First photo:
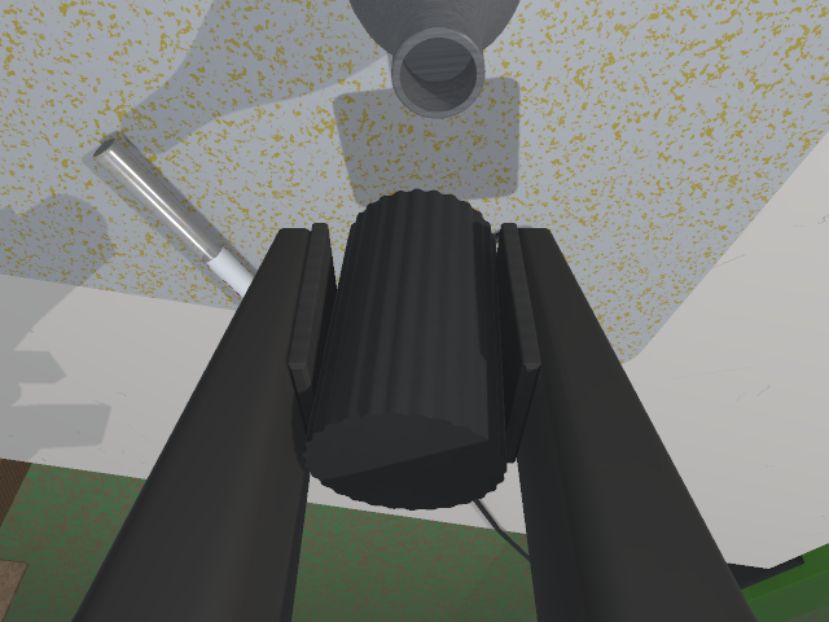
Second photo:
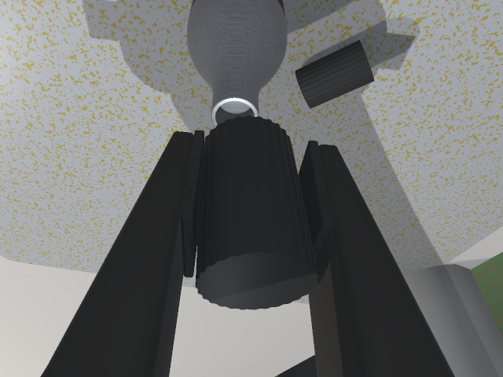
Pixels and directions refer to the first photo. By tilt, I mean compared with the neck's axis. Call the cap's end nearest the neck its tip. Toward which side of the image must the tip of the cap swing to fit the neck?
Left

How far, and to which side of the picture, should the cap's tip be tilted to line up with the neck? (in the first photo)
3° to the left

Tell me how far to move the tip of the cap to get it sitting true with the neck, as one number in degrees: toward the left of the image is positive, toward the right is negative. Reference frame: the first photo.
3°

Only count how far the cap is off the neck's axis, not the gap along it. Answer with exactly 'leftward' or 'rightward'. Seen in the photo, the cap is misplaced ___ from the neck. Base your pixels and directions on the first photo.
leftward

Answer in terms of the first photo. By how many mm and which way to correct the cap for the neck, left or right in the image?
2 mm right

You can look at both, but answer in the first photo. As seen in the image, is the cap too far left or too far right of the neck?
Too far left

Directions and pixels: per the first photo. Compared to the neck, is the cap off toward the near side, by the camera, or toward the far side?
Toward the far side, 10 mm.

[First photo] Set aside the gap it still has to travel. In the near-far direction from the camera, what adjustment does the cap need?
Move it nearer the camera.
